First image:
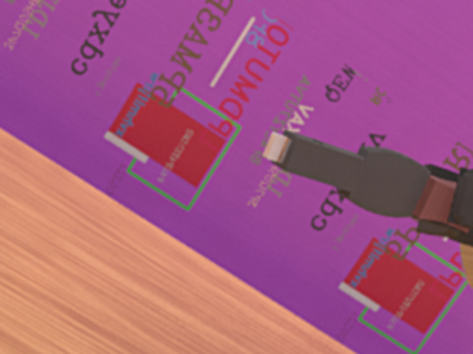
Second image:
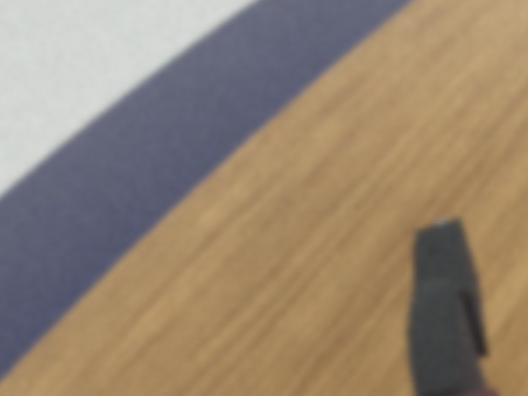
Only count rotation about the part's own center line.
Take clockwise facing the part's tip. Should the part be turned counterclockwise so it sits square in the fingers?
Yes
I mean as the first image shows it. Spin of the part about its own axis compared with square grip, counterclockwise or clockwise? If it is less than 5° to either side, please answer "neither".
Clockwise
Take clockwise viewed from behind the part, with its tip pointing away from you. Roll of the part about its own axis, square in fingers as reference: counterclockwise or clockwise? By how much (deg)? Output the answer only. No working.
Counterclockwise, 17°
